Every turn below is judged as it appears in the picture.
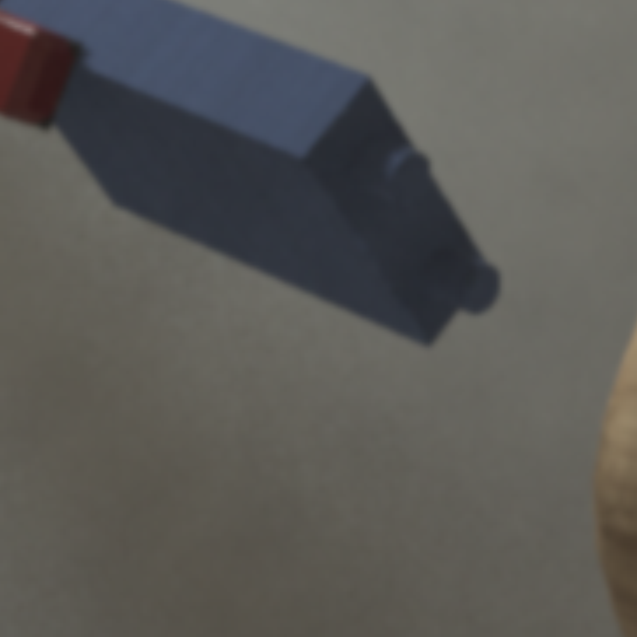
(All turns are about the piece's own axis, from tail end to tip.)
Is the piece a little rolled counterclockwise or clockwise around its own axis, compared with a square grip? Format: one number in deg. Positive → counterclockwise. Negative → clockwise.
-28
